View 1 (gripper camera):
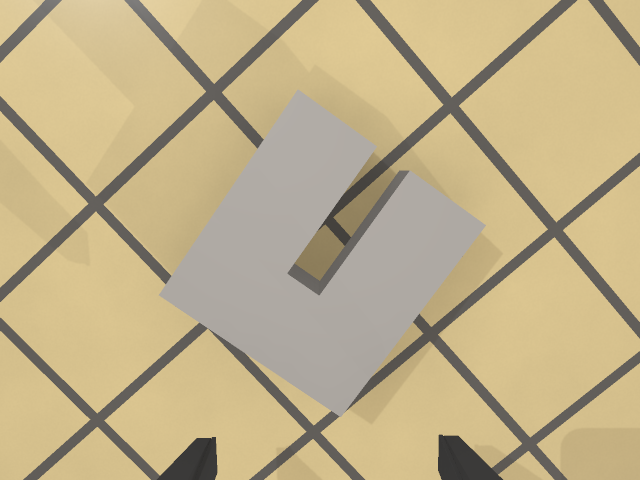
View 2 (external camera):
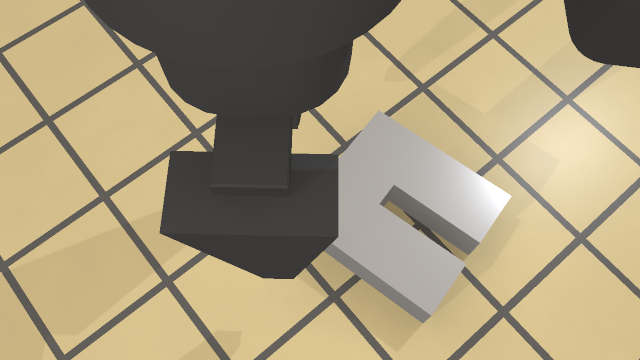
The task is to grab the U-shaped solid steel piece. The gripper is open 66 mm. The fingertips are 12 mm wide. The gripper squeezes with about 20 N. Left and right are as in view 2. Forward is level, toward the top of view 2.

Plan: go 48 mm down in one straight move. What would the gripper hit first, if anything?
The table
